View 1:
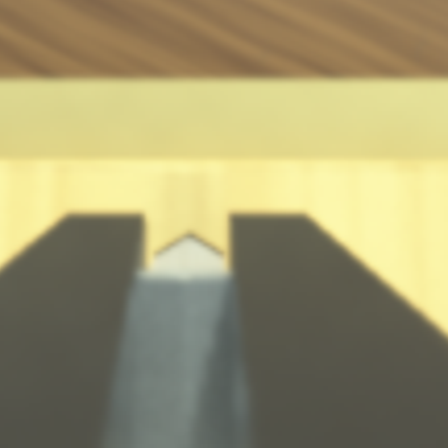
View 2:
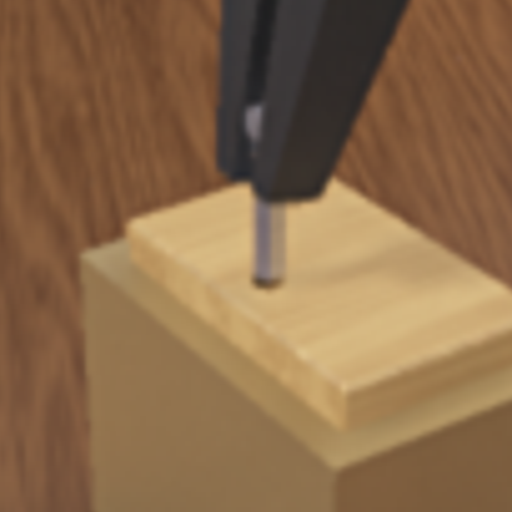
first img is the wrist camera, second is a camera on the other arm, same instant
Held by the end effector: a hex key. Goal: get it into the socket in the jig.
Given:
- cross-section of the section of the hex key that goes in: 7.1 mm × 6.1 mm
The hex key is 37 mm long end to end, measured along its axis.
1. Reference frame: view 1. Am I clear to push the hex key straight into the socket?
Yes. It's lined up and straight, so push it straight in.
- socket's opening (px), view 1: (189, 273)
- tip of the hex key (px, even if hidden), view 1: (188, 277)
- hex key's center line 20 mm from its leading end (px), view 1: (186, 304)
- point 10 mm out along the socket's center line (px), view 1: (188, 285)
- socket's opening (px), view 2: (267, 281)
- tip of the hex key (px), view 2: (268, 272)
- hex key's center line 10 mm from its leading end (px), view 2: (269, 229)
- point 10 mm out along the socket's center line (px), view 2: (268, 238)
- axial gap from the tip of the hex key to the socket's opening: 2.0 mm
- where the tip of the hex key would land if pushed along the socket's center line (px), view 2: (268, 281)
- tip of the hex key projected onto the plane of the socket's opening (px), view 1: (189, 274)
